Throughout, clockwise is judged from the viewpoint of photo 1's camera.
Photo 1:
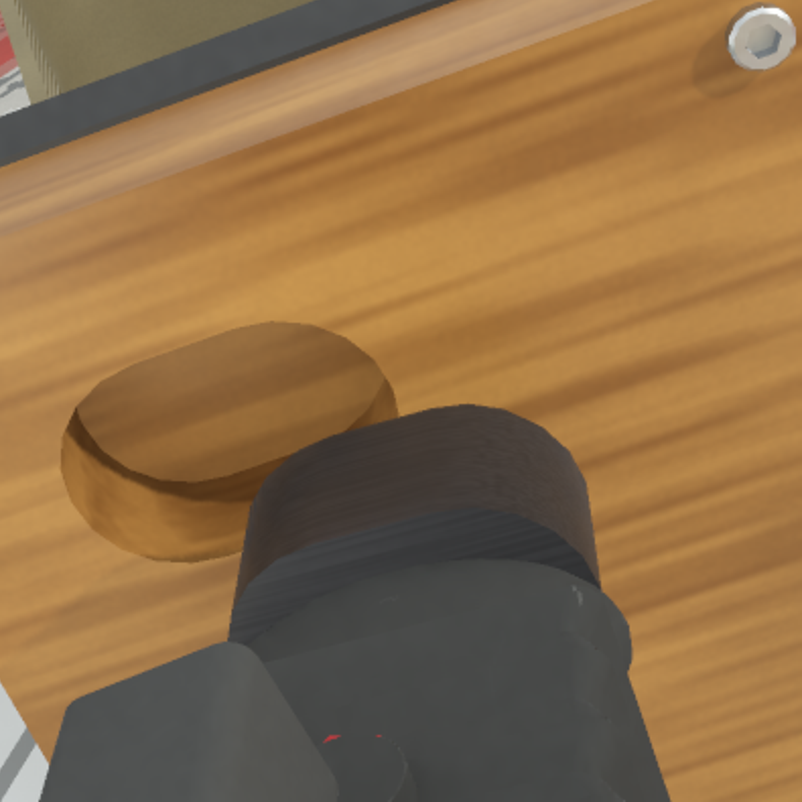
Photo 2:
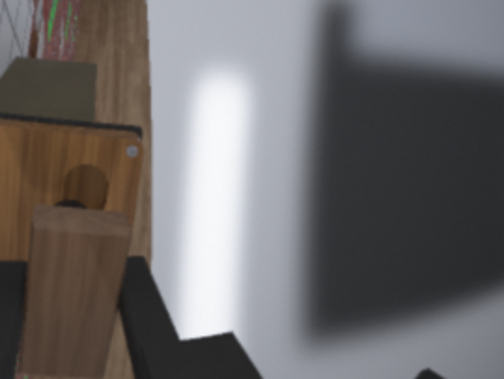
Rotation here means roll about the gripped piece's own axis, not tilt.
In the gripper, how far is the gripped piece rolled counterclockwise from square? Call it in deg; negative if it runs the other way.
-8
